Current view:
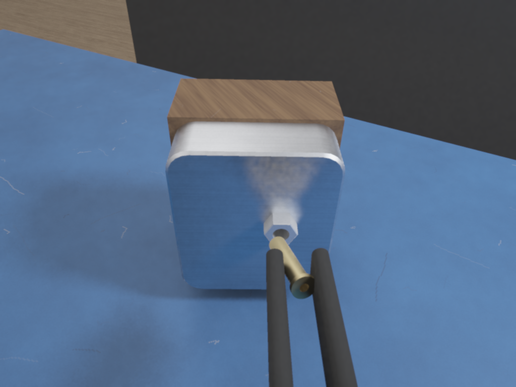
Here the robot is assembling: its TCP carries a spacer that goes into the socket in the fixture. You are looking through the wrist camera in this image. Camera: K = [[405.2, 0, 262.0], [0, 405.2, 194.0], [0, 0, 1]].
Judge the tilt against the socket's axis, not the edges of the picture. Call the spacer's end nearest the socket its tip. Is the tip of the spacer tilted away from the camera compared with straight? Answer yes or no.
yes
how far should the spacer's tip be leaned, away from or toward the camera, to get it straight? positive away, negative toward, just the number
-14.7°
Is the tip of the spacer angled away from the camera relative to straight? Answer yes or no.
yes
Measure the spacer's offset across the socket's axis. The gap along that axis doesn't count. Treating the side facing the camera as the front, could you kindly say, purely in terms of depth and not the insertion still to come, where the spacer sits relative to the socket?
In front of it
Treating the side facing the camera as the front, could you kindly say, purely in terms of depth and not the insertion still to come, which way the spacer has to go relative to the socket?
Toward the back
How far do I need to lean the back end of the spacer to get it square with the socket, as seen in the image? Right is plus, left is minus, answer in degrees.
-16.2°
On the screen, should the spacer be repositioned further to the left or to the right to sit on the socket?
It should be repositioned further to the right.
